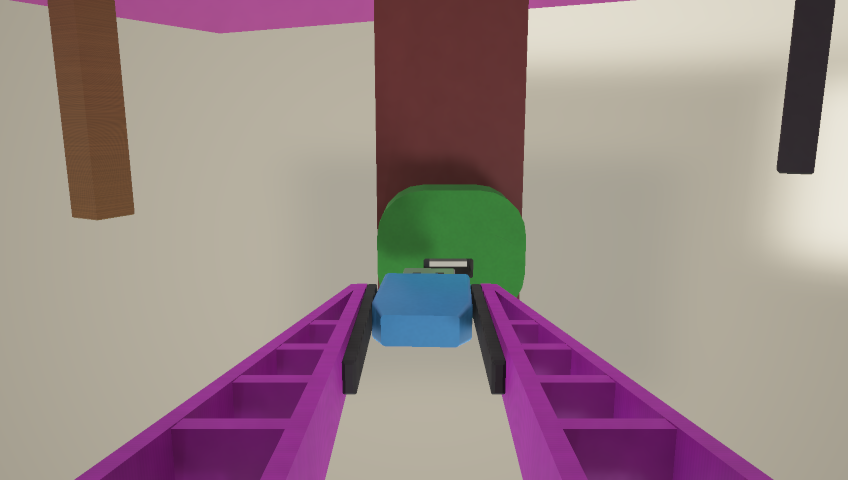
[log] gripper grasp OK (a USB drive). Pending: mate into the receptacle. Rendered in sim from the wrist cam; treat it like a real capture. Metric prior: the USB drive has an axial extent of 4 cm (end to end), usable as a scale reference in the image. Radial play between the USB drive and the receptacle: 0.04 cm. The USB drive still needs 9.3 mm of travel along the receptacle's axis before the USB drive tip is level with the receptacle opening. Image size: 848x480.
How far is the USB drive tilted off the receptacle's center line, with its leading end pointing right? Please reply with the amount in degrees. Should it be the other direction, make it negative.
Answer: 3

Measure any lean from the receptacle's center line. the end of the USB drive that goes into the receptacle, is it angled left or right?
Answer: right

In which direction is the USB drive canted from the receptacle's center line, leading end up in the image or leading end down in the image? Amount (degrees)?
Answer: 1 deg down

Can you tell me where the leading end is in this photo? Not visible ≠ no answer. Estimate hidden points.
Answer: (429, 277)

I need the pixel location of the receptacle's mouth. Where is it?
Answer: (448, 268)

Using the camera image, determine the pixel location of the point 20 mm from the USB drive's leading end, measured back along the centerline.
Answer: (425, 300)

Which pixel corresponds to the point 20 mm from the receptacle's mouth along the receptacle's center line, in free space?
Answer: (451, 290)

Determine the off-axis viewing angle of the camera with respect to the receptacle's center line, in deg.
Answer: 14

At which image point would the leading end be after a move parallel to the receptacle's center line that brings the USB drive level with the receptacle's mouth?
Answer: (428, 267)
